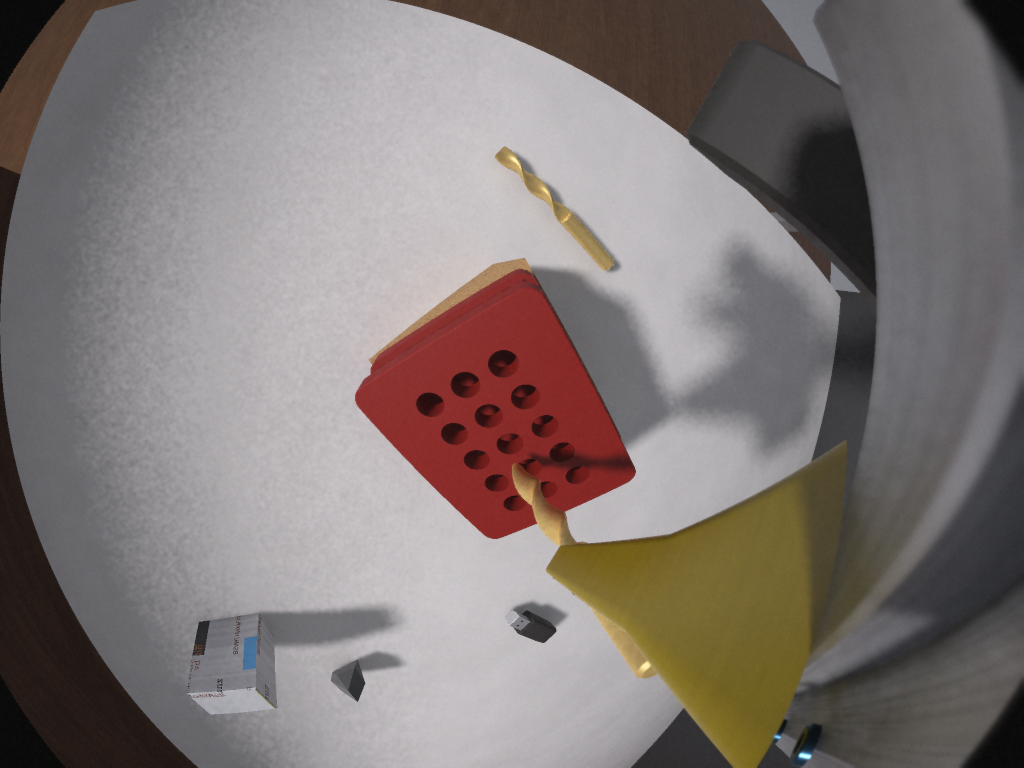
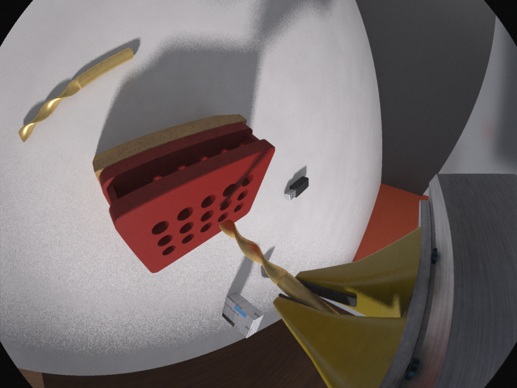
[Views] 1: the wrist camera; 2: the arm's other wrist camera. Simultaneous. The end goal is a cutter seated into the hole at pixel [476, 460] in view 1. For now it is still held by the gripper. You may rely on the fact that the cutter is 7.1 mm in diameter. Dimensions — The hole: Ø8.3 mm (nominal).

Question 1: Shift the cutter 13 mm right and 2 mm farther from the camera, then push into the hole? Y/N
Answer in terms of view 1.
No. That move goes the wrong way. Swing the cutter's rear end 13 degrees left and 14 degrees farther from the camera, pivoting on its leading end. Move the cutter 13 mm left and 2 mm farther from the camera. Then slide it straight in.
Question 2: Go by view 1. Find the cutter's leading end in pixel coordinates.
(519, 471)
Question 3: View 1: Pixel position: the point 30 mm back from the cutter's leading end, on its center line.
(558, 529)
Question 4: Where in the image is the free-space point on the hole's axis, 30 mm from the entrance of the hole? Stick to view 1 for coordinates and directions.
(475, 535)
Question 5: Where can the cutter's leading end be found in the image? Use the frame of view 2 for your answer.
(224, 223)
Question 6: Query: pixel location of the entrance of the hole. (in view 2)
(206, 227)
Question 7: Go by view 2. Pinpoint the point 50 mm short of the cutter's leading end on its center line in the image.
(302, 296)
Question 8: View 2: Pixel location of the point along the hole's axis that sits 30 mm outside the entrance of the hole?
(242, 269)
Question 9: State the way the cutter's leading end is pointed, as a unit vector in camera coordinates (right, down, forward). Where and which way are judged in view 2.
[-0.66, -0.47, 0.58]
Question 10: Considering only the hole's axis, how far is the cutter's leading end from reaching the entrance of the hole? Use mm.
8 mm
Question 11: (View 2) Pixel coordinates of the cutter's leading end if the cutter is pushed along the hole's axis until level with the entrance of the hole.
(214, 211)
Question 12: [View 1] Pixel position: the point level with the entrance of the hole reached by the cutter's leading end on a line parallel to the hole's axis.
(517, 453)
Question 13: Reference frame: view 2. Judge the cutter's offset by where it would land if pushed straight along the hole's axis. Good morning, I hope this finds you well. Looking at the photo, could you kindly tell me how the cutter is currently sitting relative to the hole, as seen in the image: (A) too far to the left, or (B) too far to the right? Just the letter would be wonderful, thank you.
B
